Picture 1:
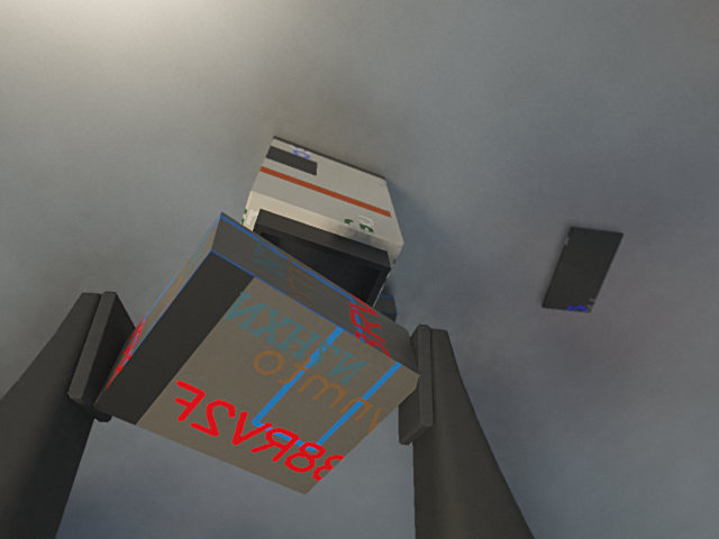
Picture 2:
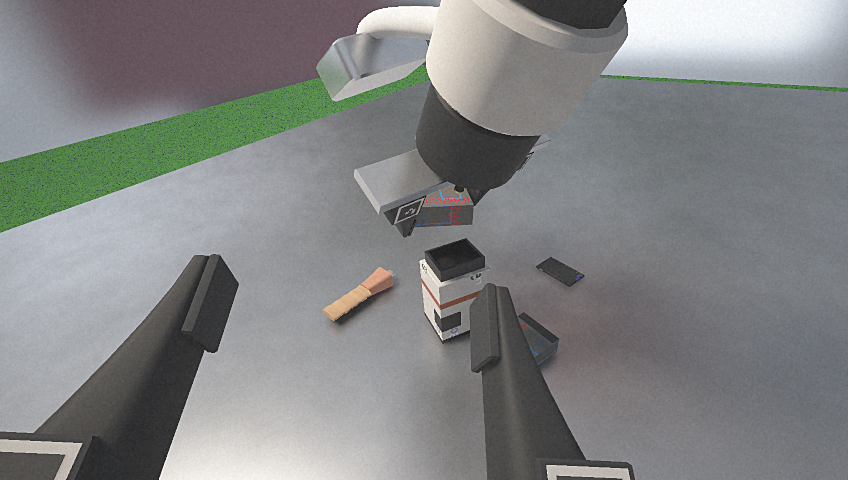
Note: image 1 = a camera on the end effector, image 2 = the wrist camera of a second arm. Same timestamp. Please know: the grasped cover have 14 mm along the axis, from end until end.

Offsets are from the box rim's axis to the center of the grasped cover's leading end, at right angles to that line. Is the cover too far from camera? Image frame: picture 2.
Yes
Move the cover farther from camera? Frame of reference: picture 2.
No
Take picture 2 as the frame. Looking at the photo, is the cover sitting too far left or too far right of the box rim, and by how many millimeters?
Too far left, 9.8 mm
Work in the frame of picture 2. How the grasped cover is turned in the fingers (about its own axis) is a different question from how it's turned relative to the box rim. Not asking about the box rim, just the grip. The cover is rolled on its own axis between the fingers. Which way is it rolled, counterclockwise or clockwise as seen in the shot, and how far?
Clockwise, 31°
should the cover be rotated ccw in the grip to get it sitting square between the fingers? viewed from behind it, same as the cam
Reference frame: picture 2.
yes
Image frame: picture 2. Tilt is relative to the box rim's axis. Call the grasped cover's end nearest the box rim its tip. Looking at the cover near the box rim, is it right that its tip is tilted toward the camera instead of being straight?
Yes
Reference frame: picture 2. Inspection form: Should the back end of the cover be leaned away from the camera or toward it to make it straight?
The back end should be leaned 3° toward the camera.
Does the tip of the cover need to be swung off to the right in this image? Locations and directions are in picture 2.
Yes.
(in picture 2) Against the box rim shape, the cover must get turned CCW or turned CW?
CCW
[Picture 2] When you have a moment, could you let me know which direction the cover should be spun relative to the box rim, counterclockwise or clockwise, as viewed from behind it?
Counterclockwise
